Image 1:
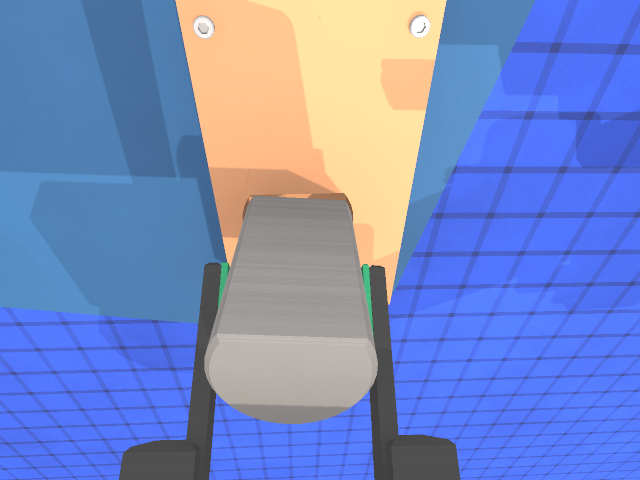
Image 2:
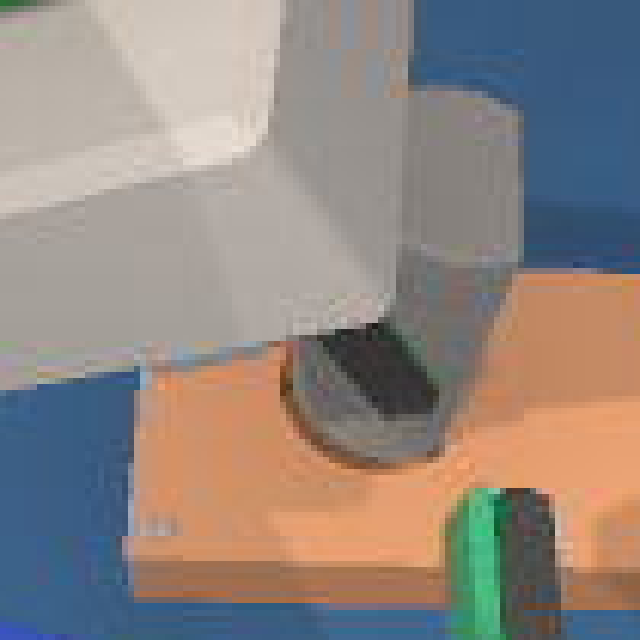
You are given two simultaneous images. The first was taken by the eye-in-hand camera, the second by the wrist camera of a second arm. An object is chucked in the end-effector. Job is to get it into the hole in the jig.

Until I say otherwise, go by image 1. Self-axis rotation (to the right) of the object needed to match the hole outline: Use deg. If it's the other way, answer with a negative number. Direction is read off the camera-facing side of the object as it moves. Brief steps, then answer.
Across its tip, its midline runs from [249, 221] to [347, 225]
Matched to the hole, that would run from [249, 223] to [348, 223]
So it's rolled about 4° to the right
Final answer: -4
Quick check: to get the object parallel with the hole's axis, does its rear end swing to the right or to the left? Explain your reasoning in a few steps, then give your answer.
Tip at [298, 223]
50 mm back along its center line: [293, 336]
If it were straight, that would be at [301, 355]
The difference has a component of 7.6 px to the left
At about 4.39 px/mm, that's 7.6 / 4.39 = 1.7 mm
Its rear end leans asin(1.7 / 50) = 2° that way, so its tip points to the right
Final answer: Right
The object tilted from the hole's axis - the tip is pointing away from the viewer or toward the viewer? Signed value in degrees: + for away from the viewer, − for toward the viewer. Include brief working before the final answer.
If it were straight, the object would be seen about 38° from end-on
It's seen about 30° from end-on
Its rear end leans 38 - 30 = 8° toward the viewer, so its tip points away from the viewer
Final answer: 8
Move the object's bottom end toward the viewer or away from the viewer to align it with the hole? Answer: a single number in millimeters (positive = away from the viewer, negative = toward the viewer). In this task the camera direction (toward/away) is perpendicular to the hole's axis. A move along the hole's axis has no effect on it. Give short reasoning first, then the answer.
Image 1: tip at [298, 223], hole at [298, 221]
Image 2: tip at [383, 378], hole at [380, 382]
Let g be the gap along the axis, d the offset away from image 1's camera, and s the offset to the right in image 1
s ≈ 0.1 mm
In image 1 it looks 0.8 mm out along the axis: 0.61 g + 0.79 d = 0.8
In image 2 it looks 0.5 mm across the axis (right is positive): -1.0 d + 0.09 s = 0.5
Solving: g = 1.9 mm, d = -0.5 mm
Final answer: 0.5
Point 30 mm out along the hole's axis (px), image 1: [299, 287]
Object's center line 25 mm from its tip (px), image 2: [412, 300]
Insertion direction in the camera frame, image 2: [0.03, 0.50, 0.87]
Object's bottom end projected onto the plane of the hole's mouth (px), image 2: [382, 383]
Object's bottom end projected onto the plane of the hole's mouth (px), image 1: [298, 220]
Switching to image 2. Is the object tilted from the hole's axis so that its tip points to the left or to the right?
Left
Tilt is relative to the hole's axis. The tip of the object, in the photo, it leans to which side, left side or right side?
left
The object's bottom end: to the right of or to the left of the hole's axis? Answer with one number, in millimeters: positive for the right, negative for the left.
0.5
